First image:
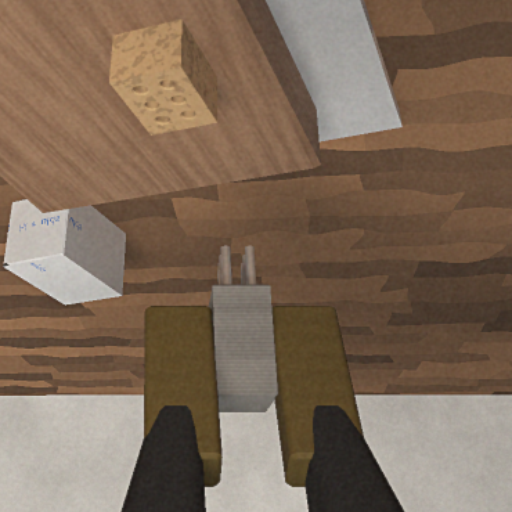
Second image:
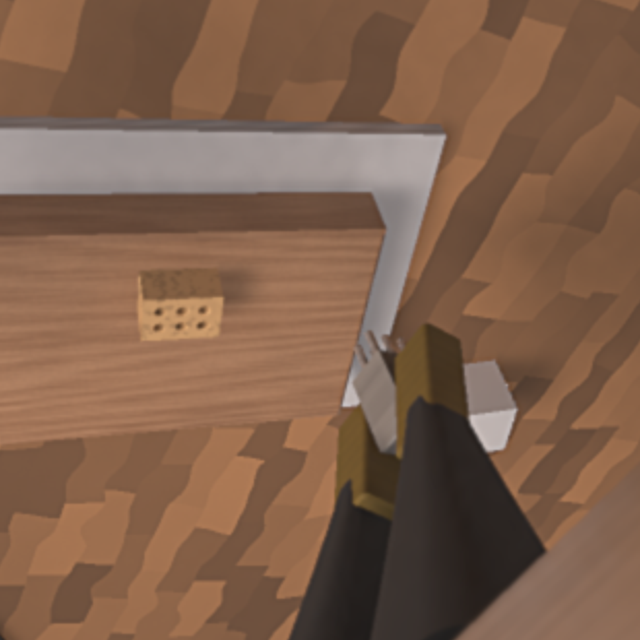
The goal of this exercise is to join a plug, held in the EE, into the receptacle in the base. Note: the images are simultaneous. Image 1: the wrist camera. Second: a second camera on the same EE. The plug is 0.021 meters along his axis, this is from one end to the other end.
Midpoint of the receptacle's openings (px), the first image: (165, 103)
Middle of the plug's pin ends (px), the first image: (235, 255)
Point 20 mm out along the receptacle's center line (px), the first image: (159, 254)
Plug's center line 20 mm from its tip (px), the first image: (242, 395)
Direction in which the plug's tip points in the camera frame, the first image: [0.00, -0.87, 0.50]
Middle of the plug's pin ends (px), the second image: (379, 343)
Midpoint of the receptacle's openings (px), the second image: (182, 319)
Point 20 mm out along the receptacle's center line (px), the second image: (197, 414)
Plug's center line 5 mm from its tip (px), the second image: (389, 365)
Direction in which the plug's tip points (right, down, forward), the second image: [-0.34, -0.66, 0.67]
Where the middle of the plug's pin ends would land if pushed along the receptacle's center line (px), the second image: (369, 317)
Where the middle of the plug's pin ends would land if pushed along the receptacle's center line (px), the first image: (234, 217)
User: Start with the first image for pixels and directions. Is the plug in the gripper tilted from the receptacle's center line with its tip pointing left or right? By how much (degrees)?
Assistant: Left, 2.0 degrees
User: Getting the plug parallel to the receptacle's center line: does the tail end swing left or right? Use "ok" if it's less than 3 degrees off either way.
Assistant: ok
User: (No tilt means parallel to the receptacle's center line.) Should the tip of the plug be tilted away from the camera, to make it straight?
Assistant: Yes
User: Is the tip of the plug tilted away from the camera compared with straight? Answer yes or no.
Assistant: no
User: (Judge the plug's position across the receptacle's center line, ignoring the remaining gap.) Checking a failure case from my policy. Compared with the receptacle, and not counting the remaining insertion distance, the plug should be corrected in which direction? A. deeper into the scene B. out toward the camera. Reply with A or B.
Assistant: B
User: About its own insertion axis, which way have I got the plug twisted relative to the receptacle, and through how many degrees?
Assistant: Clockwise, through 23.2 degrees.
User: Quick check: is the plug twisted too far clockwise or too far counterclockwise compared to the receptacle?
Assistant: clockwise
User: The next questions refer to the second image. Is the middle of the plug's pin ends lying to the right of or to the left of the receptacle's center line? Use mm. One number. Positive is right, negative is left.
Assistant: 30
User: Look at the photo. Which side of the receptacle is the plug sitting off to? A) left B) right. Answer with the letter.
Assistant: B
